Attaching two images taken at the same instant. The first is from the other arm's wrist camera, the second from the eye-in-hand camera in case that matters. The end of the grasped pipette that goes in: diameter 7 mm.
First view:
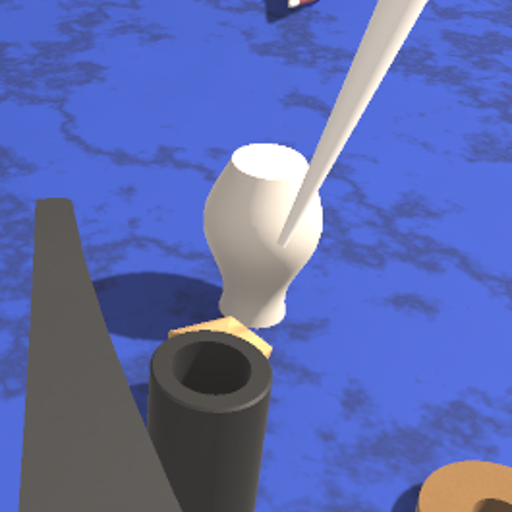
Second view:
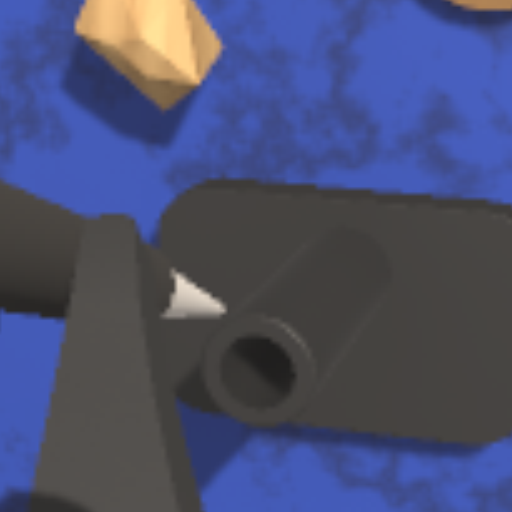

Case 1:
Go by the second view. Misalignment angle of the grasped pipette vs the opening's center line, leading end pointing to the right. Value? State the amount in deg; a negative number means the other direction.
-8
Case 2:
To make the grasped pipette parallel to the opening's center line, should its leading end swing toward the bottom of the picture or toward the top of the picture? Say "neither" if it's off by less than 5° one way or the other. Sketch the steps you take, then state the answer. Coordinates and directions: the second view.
Leading end at (220, 309)
50 mm back along its center line: (133, 285)
If it were straight, that would be at (71, 446)
The difference has a component of 155.6 px toward the top of the picture
At about 9.16 px/mm, that's 155.6 / 9.16 = 17.0 mm
Its tail end leans asin(17.0 / 50) = 20° that way, so its leading end points toward the bottom of the picture
Answer: up
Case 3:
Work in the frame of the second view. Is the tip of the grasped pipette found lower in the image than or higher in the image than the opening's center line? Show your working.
Leading end at (220, 309), opening at (256, 372)
Gap along the axis ≈ 14.8 mm
Pushed straight in, it lands at (251, 280)
Its miss has a component of 92.0 px toward the top of the picture
Scale that way ≈ 6.38 px/mm
Offset = 92.0 / 6.38 = 14.4 mm
Answer: higher
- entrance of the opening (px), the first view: (211, 367)
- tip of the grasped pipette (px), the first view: (281, 244)
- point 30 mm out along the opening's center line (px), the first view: (228, 190)
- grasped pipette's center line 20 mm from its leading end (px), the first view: (341, 123)
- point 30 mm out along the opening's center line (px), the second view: (190, 448)
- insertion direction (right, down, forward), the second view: [0.18, -0.21, 0.96]
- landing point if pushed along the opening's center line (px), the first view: (270, 324)
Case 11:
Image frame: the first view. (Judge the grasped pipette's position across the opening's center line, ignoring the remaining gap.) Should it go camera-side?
Yes.
